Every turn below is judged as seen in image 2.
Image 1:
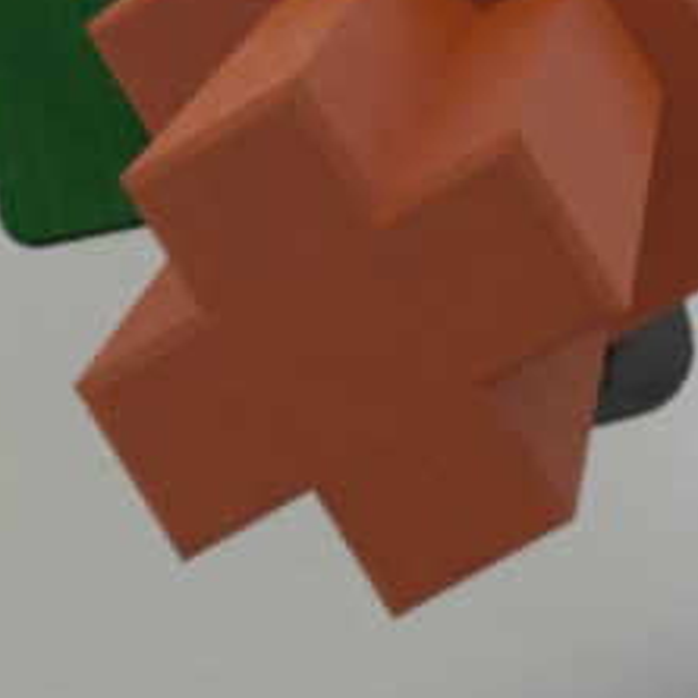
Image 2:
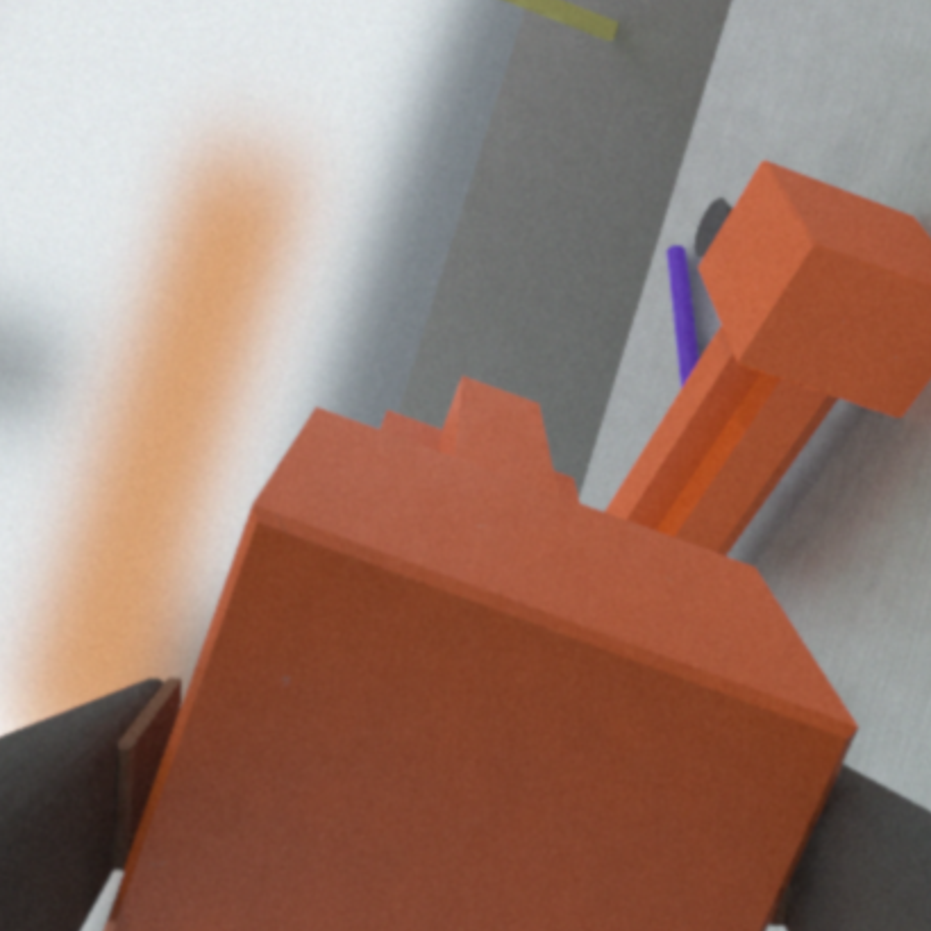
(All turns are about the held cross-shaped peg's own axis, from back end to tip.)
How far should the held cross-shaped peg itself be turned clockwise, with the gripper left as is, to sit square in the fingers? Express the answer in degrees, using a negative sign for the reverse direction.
-17

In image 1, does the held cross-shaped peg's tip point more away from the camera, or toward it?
toward
